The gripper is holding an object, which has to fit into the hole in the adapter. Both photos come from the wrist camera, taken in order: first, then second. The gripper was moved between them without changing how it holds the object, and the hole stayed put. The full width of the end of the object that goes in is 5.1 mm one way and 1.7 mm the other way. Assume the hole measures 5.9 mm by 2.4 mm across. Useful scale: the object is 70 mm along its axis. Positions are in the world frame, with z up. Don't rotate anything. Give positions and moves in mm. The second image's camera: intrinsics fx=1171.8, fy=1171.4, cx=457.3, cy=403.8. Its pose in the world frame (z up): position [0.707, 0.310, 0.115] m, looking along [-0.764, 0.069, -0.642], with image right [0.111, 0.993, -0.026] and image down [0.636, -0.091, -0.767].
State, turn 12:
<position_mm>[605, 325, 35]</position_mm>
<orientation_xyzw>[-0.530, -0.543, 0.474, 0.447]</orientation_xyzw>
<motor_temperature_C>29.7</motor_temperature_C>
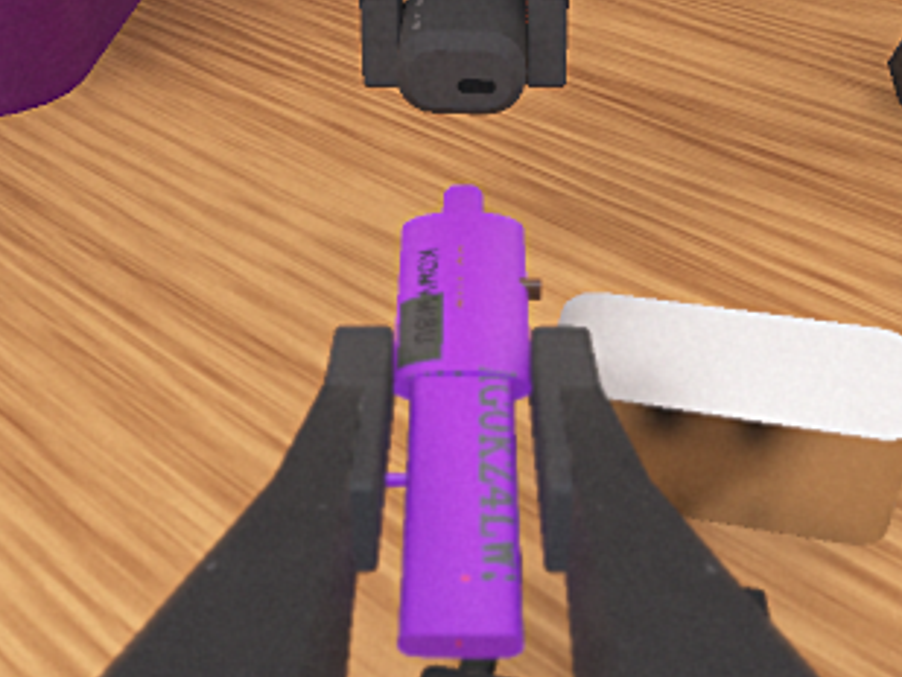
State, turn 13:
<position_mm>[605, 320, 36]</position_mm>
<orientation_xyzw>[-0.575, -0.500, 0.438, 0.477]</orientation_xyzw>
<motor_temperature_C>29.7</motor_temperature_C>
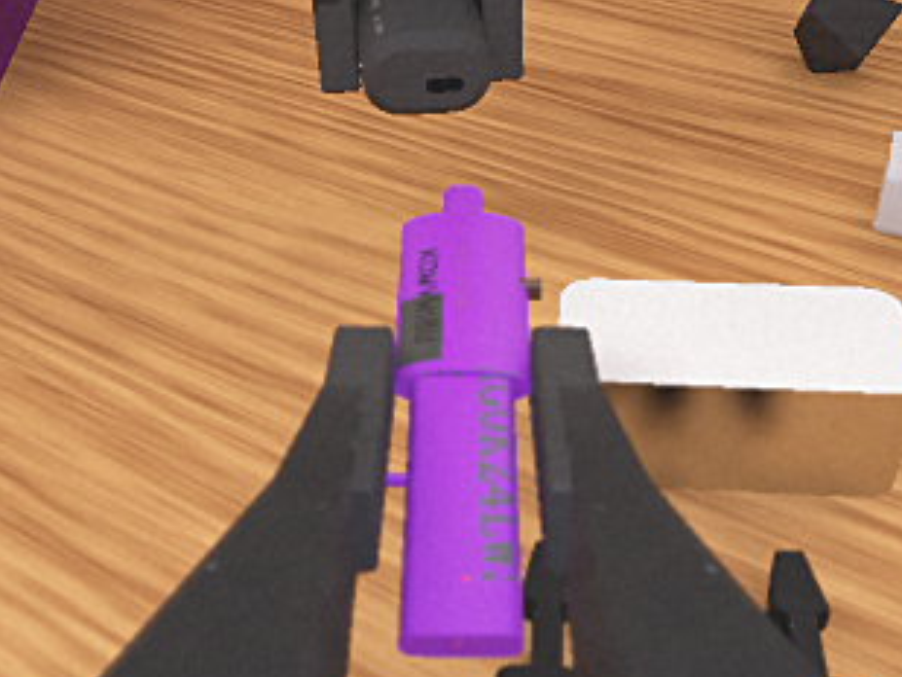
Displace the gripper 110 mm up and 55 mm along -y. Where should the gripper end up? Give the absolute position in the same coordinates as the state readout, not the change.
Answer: [605, 265, 146]
